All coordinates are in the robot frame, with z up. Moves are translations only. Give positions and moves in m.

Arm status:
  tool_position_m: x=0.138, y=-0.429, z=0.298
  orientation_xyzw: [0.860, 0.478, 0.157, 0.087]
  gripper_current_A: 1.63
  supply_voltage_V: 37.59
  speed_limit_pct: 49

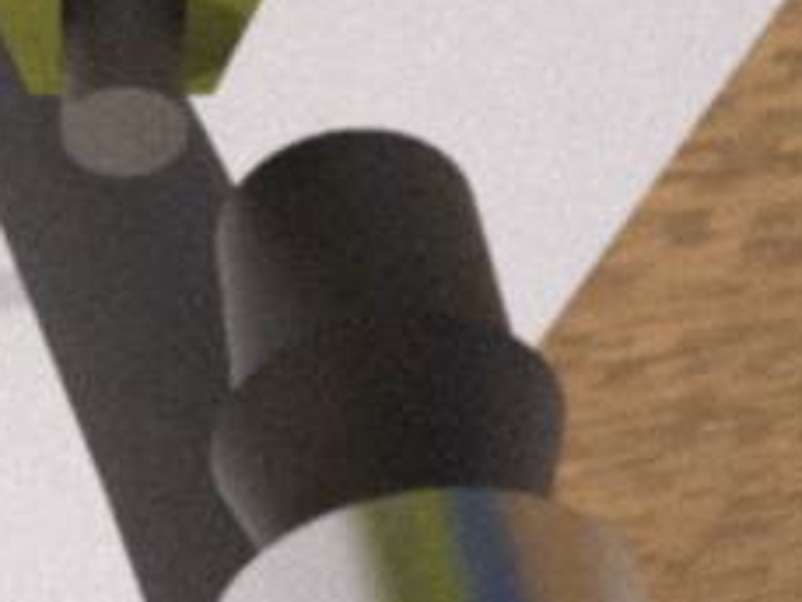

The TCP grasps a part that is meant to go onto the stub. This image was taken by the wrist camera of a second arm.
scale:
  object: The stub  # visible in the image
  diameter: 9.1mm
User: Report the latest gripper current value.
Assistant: 1.63 A

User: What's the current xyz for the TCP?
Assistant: x=0.138, y=-0.429, z=0.298
